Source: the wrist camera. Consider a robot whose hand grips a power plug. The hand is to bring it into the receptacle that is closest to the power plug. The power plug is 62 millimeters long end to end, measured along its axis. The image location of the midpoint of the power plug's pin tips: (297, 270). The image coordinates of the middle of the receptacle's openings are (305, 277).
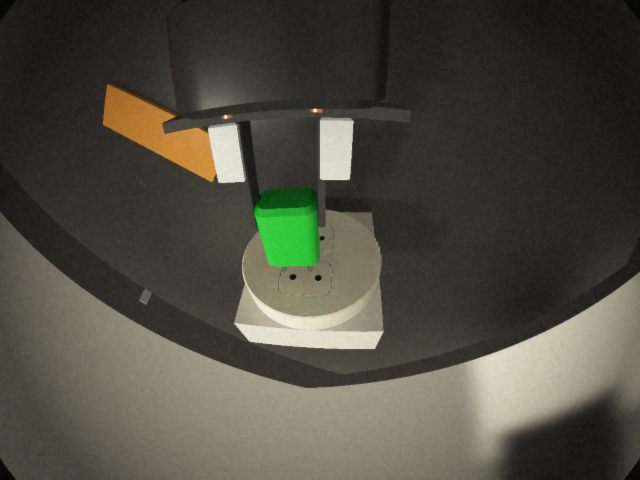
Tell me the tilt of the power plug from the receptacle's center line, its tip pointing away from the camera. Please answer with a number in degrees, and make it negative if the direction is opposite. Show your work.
Tip at (297, 270)
50 mm back along its center line: (288, 215)
If it were straight, that would be at (287, 217)
The difference has a component of 1.3 px away from the camera
At about 1.13 px/mm, that's 1.3 / 1.13 = 1.2 mm
Its back end leans asin(1.2 / 50) = 1° that way, so its tip points towards the camera
=> -1
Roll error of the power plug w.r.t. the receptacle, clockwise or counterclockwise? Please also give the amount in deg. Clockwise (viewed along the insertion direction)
Counterclockwise, 4 degrees
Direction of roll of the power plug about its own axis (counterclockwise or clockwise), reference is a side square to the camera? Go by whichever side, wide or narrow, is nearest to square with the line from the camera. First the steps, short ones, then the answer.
Across its tip, its midline runs from (281, 270) to (313, 269)
Square to the camera, that would run from (281, 272) to (313, 267)
So it's rolled about 11° clockwise
=> Clockwise
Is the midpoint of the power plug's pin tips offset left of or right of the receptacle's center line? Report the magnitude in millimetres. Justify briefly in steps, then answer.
Tip at (297, 270), receptacle at (305, 277)
Gap along the axis ≈ 8.7 mm
Pushed straight in, it lands at (298, 277)
Its miss has a component of 6.3 px left
Scale that way ≈ 1.35 px/mm
Offset = 6.3 / 1.35 = 4.7 mm
=> Left, 4.7 mm
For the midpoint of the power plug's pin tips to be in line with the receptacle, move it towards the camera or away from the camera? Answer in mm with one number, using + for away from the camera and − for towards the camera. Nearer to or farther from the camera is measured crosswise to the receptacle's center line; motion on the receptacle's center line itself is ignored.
-1.3
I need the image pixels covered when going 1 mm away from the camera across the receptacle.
1.1
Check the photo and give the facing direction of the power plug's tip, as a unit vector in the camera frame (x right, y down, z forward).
[0.04, 0.71, 0.71]
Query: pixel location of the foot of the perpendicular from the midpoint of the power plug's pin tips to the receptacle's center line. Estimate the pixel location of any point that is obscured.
(304, 270)
